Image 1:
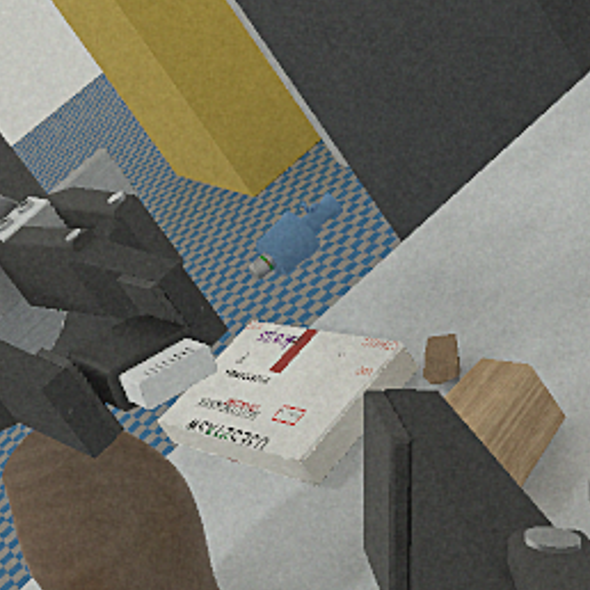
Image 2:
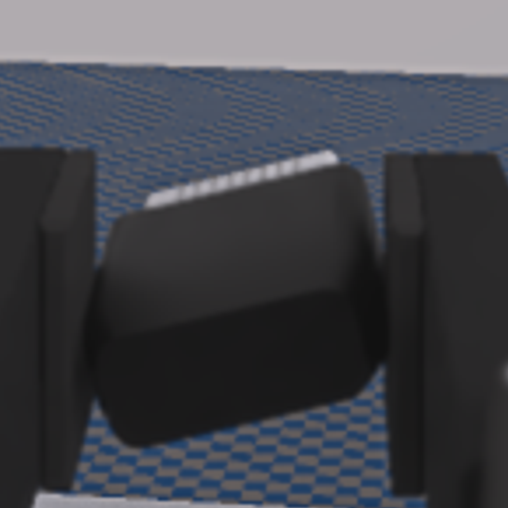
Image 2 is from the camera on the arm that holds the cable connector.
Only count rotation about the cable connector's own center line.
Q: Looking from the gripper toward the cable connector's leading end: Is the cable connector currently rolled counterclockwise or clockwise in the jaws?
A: Counterclockwise
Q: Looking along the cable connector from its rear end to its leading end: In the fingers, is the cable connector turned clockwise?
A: No
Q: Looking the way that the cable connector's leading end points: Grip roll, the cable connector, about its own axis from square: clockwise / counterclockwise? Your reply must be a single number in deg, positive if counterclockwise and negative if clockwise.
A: 14
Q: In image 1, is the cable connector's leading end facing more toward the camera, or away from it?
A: Toward
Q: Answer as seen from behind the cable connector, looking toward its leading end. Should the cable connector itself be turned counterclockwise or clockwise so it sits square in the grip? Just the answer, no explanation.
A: Clockwise
